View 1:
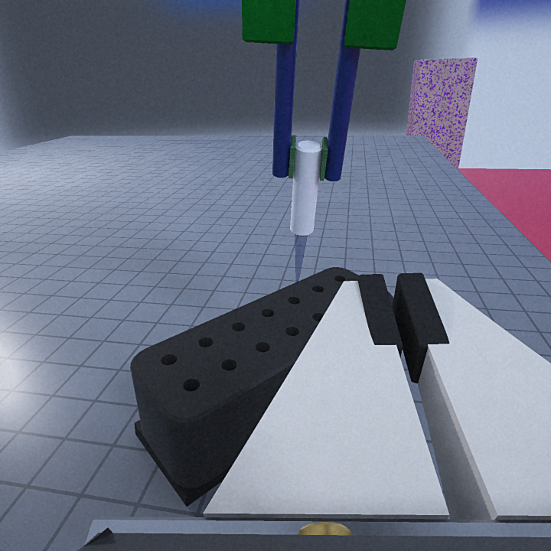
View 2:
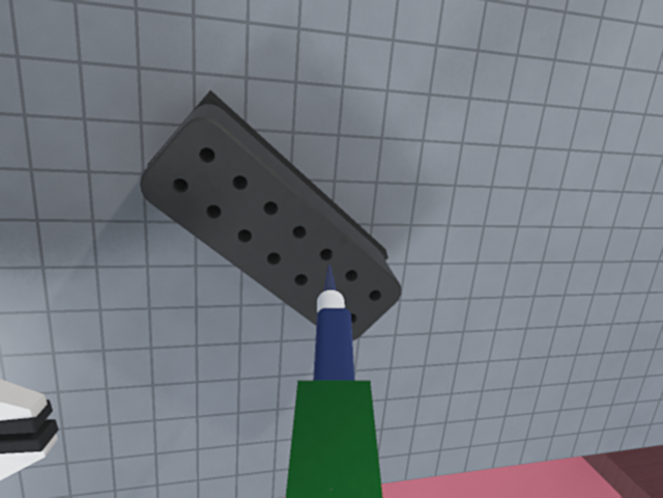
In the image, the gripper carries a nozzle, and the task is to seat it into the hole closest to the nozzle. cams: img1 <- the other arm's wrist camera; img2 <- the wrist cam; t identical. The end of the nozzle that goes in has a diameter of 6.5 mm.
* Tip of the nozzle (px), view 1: (297, 283)
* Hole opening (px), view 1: (294, 300)
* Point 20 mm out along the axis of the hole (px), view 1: (296, 268)
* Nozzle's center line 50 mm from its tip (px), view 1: (304, 200)
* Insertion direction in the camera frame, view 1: [-0.05, 0.85, 0.52]
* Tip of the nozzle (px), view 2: (329, 265)
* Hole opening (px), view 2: (326, 254)
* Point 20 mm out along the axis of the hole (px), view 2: (332, 272)
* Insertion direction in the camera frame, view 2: [-0.17, -0.41, 0.90]
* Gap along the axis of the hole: 11.1 mm
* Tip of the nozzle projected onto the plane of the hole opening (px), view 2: (325, 256)
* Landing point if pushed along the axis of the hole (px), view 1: (295, 300)
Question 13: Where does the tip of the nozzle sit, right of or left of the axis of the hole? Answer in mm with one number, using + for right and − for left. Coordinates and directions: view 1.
0.7
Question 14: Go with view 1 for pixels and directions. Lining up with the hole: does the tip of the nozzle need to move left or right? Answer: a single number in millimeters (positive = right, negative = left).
-0.7
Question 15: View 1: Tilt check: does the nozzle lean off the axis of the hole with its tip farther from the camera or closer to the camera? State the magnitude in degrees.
Farther, 8 deg
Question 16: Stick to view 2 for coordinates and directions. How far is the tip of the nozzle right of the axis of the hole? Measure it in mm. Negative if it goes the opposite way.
-0.6
